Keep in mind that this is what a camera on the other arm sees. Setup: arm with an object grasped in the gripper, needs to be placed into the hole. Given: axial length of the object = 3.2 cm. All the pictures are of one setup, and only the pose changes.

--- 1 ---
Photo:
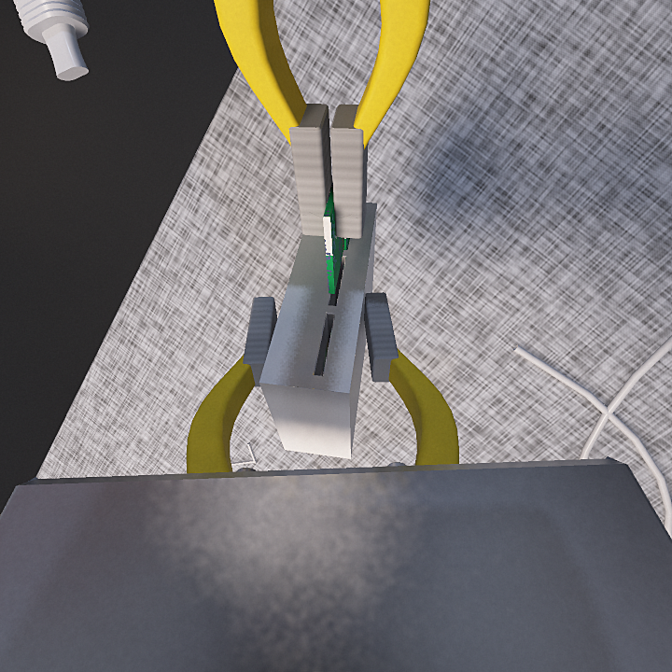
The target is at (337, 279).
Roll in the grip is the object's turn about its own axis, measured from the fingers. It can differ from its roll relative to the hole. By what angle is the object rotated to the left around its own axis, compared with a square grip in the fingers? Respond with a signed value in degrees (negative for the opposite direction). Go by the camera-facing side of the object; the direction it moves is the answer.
0
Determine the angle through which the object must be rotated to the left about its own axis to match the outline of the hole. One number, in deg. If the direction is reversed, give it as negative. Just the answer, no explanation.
0
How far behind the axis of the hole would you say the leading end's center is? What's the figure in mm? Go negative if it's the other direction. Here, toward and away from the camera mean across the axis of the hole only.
0.0
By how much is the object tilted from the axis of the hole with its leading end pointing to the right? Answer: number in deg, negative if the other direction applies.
0
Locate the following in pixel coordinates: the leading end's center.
(336, 269)
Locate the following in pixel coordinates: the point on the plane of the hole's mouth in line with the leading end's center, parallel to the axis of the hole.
(337, 279)
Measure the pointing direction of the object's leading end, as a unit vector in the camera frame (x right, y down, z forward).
[0.06, 0.59, 0.81]
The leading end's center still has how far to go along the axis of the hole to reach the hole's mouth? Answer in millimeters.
5.4 mm

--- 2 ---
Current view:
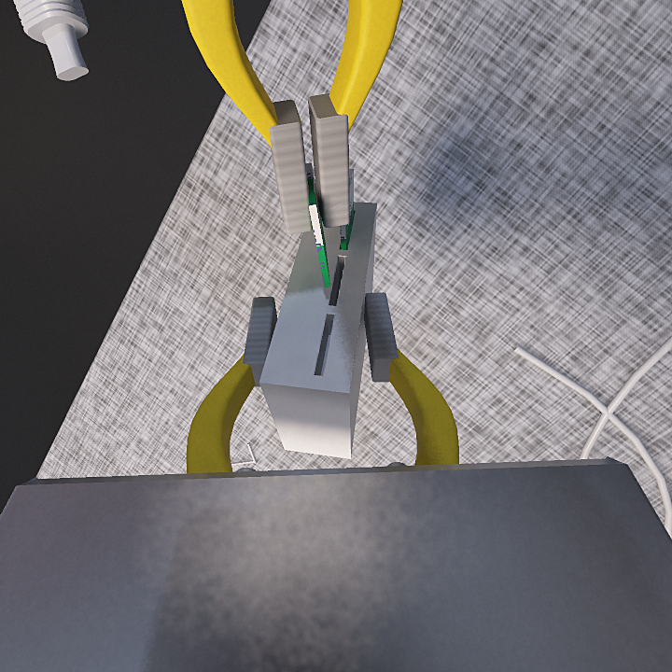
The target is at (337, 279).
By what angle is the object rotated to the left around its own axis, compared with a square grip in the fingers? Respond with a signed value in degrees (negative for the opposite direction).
+7
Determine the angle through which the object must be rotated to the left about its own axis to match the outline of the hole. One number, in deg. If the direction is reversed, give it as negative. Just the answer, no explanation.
+14
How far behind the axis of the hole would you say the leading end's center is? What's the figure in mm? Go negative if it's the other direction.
+1.6
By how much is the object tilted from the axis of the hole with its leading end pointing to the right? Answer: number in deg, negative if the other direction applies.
+4
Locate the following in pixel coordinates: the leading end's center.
(325, 264)
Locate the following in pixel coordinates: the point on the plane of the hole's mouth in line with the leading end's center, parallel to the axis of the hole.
(326, 277)
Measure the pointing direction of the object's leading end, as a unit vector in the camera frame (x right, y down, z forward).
[0.14, 0.63, 0.77]
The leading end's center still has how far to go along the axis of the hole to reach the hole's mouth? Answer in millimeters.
6.4 mm

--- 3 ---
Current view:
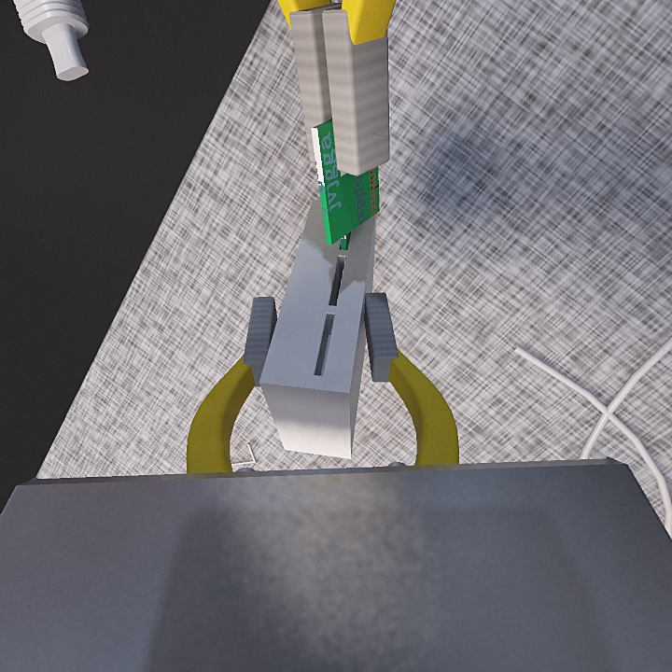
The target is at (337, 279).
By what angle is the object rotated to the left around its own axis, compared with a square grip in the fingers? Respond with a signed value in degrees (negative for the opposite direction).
-8
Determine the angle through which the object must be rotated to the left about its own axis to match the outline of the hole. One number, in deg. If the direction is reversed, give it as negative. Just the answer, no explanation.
-31
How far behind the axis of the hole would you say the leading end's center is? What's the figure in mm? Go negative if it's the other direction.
-3.3
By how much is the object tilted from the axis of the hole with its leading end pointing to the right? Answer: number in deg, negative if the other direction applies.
+4
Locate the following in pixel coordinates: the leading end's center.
(354, 226)
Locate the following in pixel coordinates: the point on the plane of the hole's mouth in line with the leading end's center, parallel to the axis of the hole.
(354, 285)
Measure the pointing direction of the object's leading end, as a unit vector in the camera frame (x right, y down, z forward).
[0.12, 0.73, 0.67]
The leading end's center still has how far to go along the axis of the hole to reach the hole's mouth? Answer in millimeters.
26.6 mm

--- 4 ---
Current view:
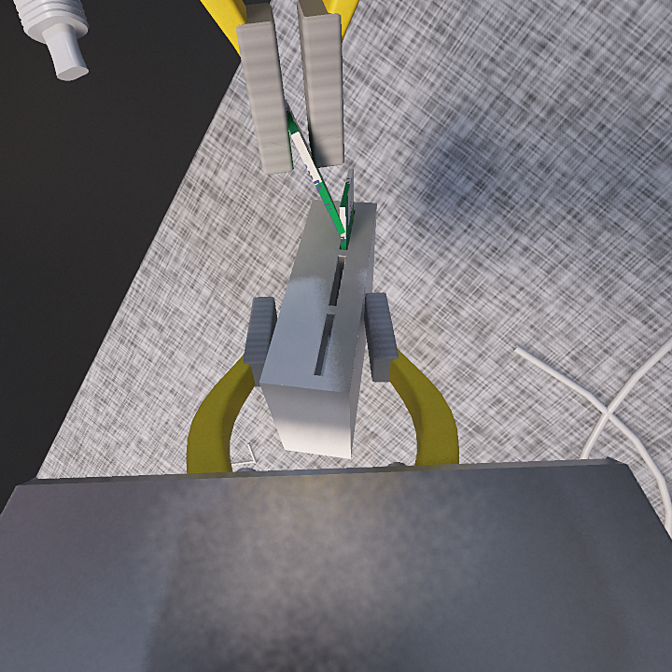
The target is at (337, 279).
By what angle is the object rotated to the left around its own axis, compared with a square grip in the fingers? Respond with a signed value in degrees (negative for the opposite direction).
-3
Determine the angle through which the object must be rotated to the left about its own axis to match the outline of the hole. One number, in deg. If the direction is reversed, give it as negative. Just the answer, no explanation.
+22
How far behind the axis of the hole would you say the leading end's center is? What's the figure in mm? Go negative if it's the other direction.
+2.1
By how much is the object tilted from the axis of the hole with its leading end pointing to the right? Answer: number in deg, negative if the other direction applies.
+20
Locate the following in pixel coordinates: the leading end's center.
(334, 213)
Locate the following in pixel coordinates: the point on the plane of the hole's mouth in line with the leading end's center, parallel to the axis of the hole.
(337, 275)
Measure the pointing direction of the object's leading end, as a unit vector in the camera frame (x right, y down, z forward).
[0.39, 0.58, 0.72]
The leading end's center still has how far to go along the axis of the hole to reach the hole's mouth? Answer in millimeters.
27.9 mm

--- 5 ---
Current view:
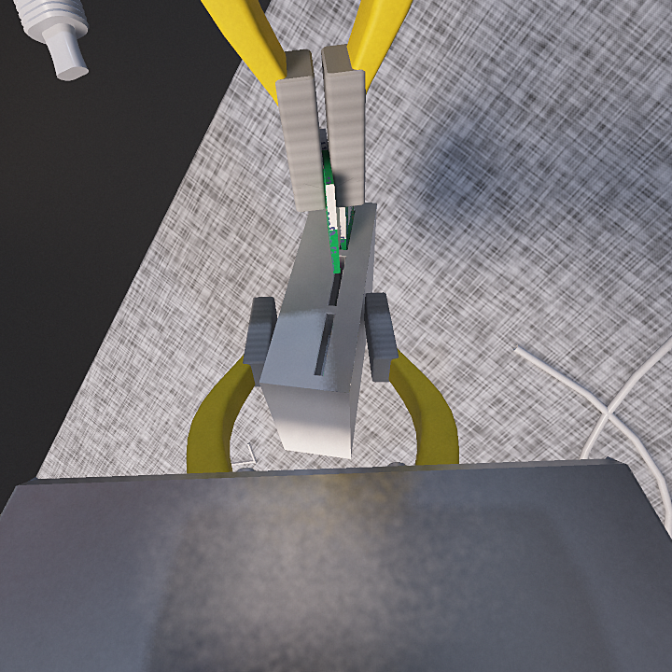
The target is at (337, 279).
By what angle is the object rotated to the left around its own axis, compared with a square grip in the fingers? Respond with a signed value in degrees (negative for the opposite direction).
0
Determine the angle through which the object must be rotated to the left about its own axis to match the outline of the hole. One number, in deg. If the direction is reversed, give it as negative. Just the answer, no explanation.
+14
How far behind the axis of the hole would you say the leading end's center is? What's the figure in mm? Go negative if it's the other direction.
-4.8
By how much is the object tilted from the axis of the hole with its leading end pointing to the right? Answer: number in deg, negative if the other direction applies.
+1
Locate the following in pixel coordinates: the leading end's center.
(333, 245)
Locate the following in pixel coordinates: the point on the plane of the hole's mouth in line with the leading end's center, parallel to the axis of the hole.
(335, 289)
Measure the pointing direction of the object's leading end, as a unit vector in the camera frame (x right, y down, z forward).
[0.08, 0.54, 0.84]
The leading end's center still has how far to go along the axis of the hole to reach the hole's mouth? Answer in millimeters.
20.8 mm

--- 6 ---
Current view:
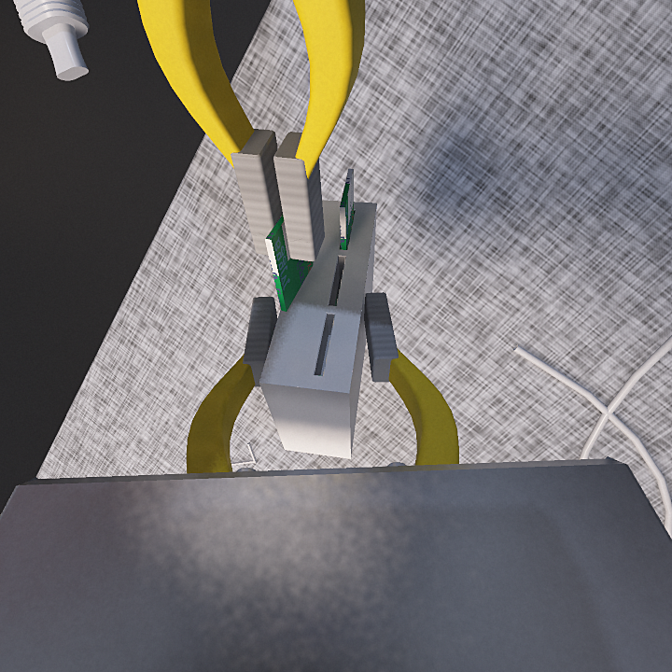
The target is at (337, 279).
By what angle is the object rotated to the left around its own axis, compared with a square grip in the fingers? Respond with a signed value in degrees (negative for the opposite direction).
+7
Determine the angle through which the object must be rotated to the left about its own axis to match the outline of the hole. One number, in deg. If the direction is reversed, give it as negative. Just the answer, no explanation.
-12
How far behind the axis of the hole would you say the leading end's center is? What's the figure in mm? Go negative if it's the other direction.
-3.0
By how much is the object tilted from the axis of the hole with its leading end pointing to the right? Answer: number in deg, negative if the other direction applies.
0
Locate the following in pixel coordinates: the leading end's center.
(297, 287)
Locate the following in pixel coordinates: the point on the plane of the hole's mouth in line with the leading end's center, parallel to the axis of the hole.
(298, 289)
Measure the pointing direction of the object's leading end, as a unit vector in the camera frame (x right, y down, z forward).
[0.06, 0.59, 0.81]
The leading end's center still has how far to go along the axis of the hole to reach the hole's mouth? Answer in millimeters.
1.4 mm
